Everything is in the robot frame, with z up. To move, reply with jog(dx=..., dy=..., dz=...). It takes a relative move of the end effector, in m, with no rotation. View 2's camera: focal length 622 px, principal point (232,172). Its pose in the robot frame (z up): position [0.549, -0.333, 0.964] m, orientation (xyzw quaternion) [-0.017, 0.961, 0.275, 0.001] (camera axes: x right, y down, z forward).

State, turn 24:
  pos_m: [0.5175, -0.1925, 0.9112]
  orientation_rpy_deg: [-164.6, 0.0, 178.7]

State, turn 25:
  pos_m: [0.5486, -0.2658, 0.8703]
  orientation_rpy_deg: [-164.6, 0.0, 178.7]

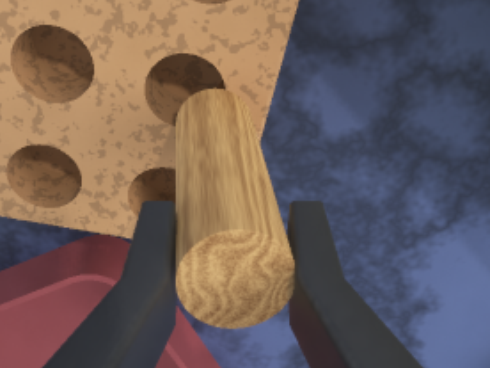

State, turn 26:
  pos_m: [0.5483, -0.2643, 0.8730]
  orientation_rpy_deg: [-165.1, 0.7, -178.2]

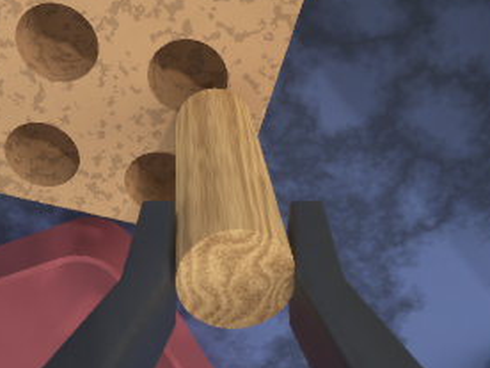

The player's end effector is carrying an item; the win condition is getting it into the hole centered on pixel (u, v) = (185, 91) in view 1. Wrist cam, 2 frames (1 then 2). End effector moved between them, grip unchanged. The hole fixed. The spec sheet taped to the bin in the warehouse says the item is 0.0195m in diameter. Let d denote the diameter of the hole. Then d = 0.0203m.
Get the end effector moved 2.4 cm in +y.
jog(dx=0.0000, dy=0.0240, dz=0.0000)
